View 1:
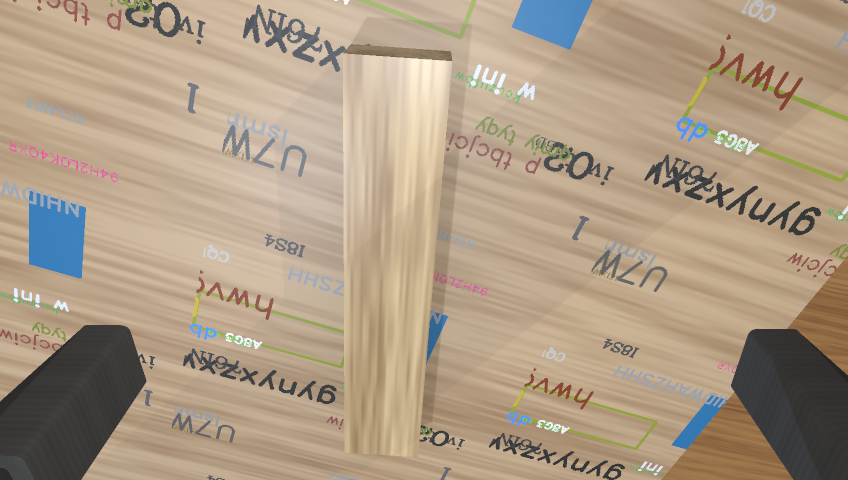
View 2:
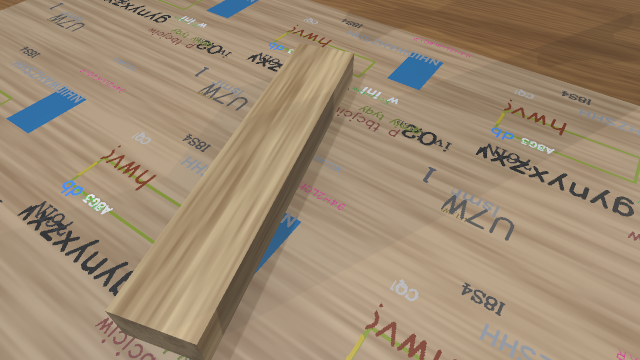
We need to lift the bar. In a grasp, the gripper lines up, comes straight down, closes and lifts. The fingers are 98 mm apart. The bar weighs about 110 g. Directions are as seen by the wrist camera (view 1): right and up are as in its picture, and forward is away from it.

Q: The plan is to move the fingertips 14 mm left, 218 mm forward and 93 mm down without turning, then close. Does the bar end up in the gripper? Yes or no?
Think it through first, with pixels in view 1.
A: Open fingertips: (315, 438) and (489, 439)
Their height above the table: 10 mm
Way in: clear.
The fingers overlap it by 11 mm from their tips.
Width at the pads: 39 mm
Once gripped, the pads press on it head-on.
Weight: about 110 g
Center of mass: (389, 282), 103 mm horizontally from the middle of where it's gripped
The pads can hold that.
Answer: Yes

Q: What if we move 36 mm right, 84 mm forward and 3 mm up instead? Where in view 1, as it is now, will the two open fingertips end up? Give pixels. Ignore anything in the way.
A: (388, 290) and (698, 291)

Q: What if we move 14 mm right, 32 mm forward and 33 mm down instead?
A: (277, 474) and (721, 479)

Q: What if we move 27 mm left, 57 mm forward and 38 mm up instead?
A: (150, 169) and (514, 169)

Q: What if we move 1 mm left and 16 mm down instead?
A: (136, 452) and (734, 458)

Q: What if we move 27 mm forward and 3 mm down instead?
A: (205, 342) and (663, 345)

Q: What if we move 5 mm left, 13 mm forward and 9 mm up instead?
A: (148, 294) and (670, 296)
